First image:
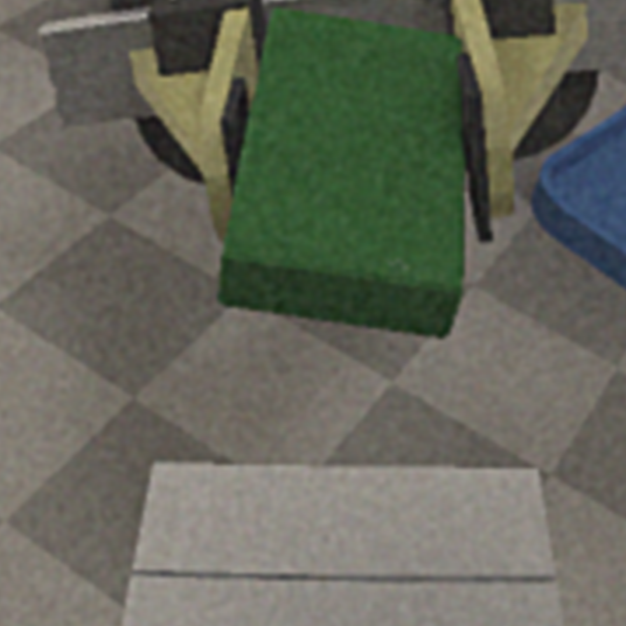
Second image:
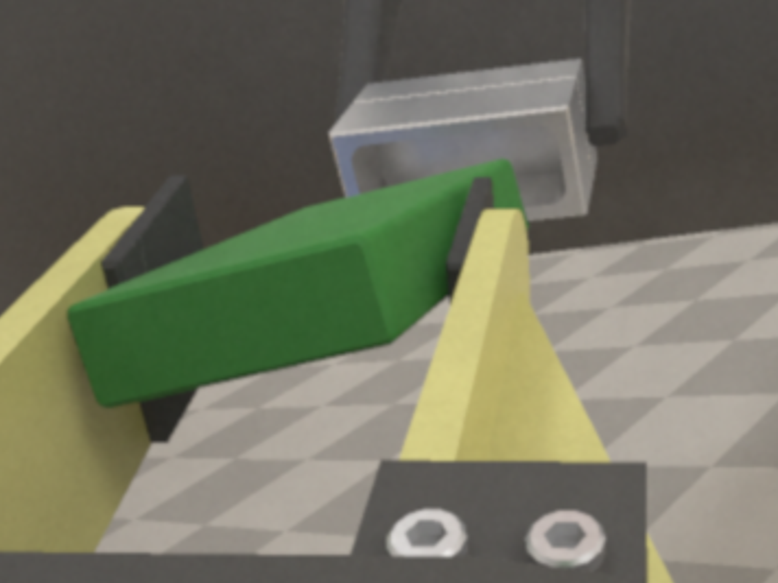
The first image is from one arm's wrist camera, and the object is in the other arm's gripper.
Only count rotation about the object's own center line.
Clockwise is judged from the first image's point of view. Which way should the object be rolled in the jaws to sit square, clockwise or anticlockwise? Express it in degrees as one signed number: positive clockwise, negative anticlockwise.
-14.6
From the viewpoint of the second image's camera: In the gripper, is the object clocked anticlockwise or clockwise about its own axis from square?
Anticlockwise
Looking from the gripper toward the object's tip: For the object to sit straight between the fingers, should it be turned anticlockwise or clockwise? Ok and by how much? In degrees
14.6 deg clockwise
